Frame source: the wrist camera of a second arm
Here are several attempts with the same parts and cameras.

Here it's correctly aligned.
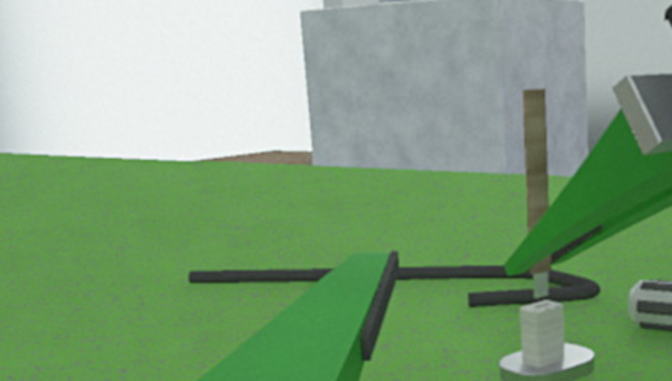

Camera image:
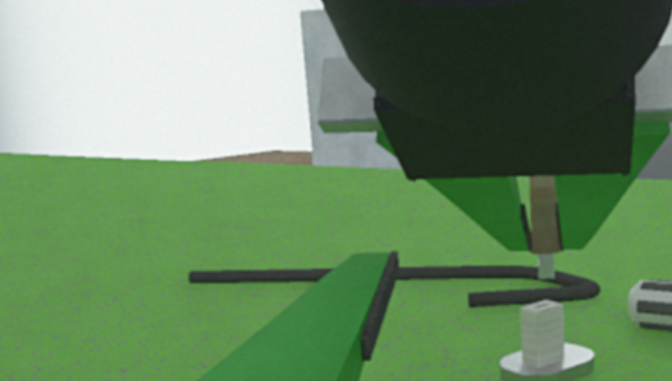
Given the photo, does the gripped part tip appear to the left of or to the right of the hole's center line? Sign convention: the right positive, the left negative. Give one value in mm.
2

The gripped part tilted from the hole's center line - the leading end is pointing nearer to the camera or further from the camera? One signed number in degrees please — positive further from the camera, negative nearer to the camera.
0.0

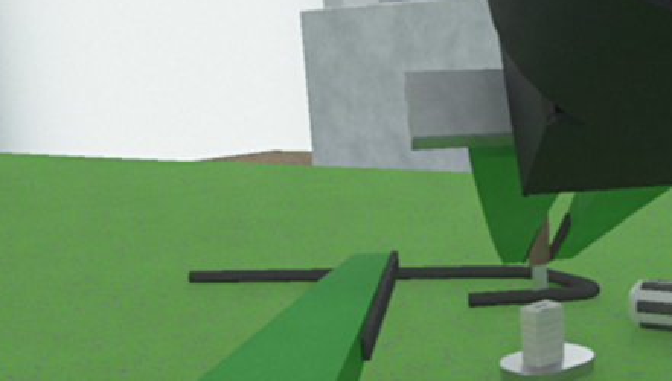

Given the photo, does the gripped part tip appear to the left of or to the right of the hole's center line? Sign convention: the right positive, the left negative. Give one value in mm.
0

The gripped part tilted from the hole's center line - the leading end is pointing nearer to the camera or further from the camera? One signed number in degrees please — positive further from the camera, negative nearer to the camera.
0.1

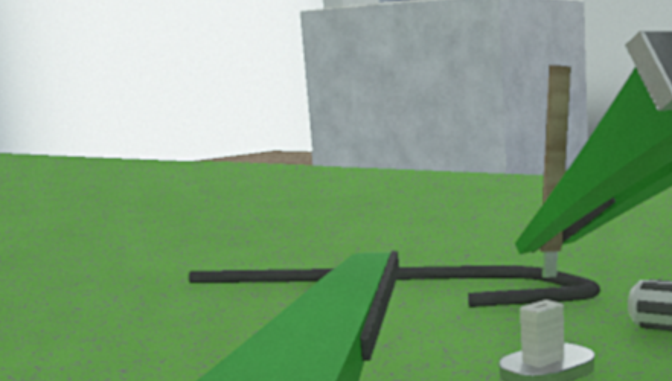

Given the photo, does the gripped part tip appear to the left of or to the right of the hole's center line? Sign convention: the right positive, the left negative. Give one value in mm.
3

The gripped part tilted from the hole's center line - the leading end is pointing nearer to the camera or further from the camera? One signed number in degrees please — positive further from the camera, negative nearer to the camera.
-4.0

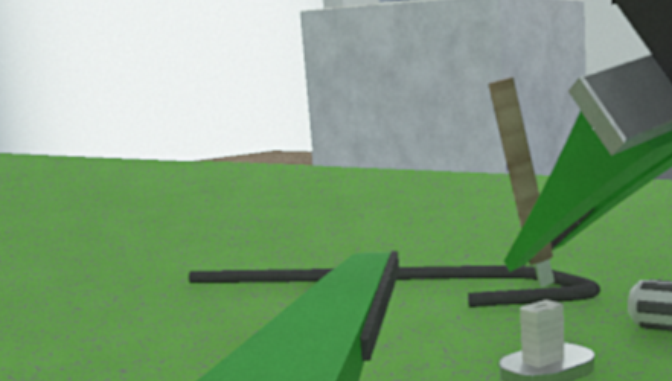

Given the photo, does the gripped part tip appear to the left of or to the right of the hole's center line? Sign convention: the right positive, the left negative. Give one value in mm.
2

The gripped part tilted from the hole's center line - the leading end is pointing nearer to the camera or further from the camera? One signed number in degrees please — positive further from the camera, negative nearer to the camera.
4.4

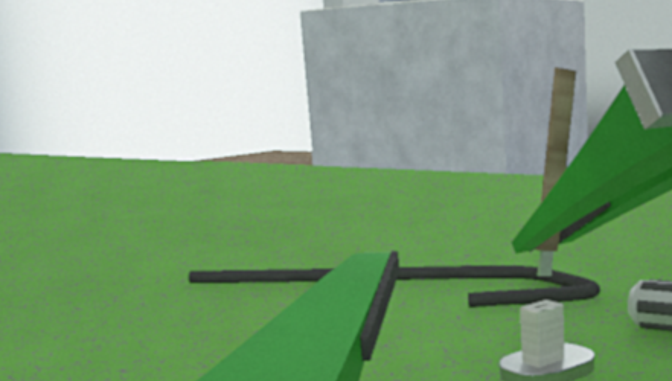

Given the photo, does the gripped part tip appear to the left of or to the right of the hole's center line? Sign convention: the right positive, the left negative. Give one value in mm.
1

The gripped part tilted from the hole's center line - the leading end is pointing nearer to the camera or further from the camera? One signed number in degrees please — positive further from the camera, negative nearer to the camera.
-6.3

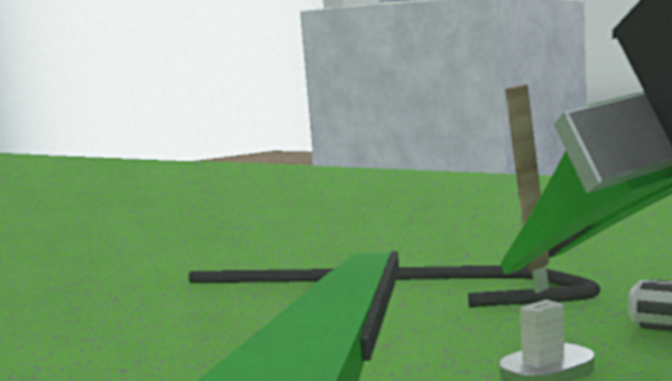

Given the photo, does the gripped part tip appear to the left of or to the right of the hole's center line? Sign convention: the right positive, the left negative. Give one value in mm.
0

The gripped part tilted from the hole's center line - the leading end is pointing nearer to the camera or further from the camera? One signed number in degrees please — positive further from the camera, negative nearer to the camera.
5.9

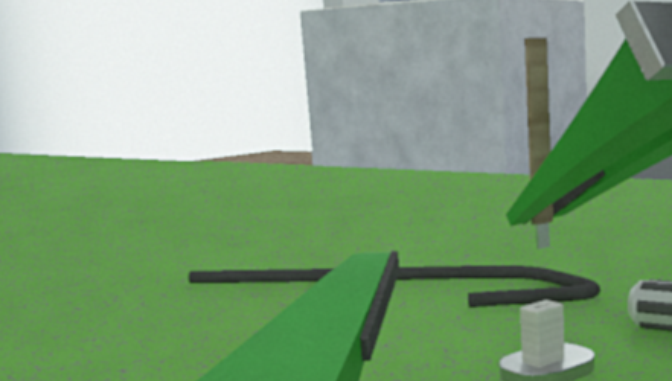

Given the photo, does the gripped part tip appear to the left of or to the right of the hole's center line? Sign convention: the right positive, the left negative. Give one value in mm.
1

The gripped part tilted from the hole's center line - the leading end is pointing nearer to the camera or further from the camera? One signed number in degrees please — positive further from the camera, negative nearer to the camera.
0.0
